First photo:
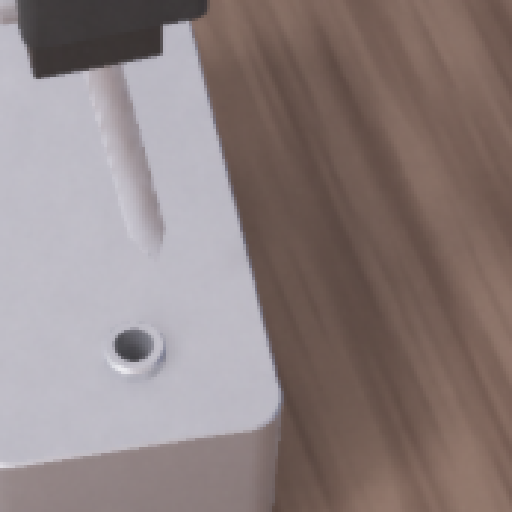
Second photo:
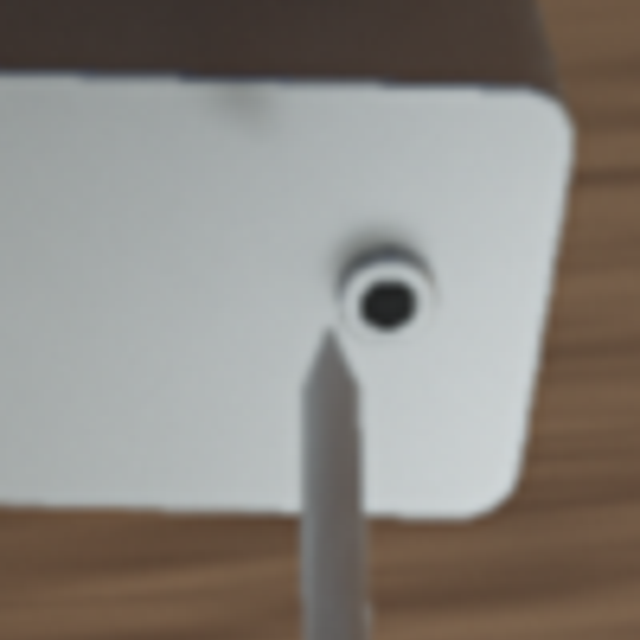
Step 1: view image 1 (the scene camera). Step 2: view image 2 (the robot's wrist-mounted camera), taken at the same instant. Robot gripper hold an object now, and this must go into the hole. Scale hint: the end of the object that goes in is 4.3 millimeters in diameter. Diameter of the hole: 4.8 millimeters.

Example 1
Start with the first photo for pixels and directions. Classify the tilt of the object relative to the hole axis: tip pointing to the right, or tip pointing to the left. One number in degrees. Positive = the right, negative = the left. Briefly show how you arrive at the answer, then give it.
Tip at (155, 260)
30 mm back along its center line: (113, 107)
If it were straight, that would be at (159, 104)
The difference has a component of 45.5 px to the left
At about 9.09 px/mm, that's 45.5 / 9.09 = 5.0 mm
Its rear end leans asin(5.0 / 30) = 10° that way, so its tip points to the right
Answer: +10
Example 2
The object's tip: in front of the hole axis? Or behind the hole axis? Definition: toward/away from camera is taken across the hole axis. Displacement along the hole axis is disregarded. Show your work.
The first photo: tip at (155, 260), hole at (134, 345)
The second photo: tip at (329, 330), hole at (388, 304)
Let g be the gap along the axis, d the offset away from the first photo's camera, and s the offset to the right in the first photo
s ≈ 2.3 mm
In the first photo it looks 10.0 mm out along the axis: 0.55 g + 0.84 d - 0.01 s = 10.0
In the second photo it looks 1.1 mm out along the axis: 0.52 g - 0.35 d - 0.78 s = 1.1
Solving: g = 9.4 mm, d = 5.8 mm
Answer: Behind
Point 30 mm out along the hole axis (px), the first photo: (136, 196)
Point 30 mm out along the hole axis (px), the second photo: (421, 542)
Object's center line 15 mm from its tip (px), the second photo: (332, 478)
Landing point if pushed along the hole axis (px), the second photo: (322, 263)
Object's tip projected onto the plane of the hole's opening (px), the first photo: (154, 304)
